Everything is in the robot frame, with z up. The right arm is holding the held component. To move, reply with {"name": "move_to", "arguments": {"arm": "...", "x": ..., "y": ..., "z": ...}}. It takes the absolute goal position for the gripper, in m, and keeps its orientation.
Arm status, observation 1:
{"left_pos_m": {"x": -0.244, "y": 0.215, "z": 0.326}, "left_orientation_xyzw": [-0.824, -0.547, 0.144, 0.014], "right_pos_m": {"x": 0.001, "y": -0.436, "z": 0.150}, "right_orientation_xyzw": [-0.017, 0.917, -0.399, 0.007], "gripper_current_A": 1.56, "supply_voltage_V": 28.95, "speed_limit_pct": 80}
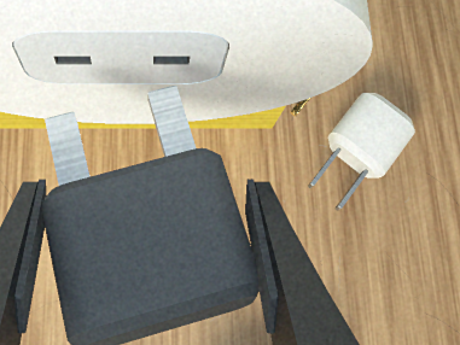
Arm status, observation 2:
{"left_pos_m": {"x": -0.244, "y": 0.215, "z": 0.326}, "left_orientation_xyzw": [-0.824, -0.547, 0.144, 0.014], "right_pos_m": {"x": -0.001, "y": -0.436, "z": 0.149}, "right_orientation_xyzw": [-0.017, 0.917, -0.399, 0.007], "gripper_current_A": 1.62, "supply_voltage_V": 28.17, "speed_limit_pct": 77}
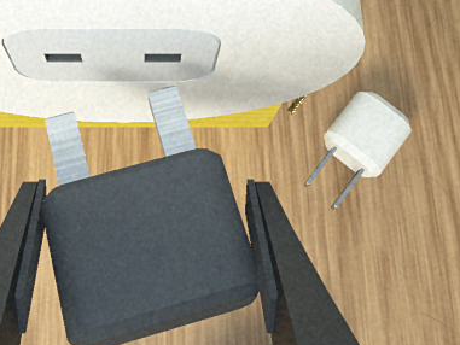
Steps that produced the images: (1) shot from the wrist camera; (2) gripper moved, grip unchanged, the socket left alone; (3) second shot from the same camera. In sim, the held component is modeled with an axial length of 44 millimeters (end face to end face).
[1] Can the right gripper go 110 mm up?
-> {"name": "move_to", "arguments": {"arm": "right", "x": -0.001, "y": -0.436, "z": 0.259}}
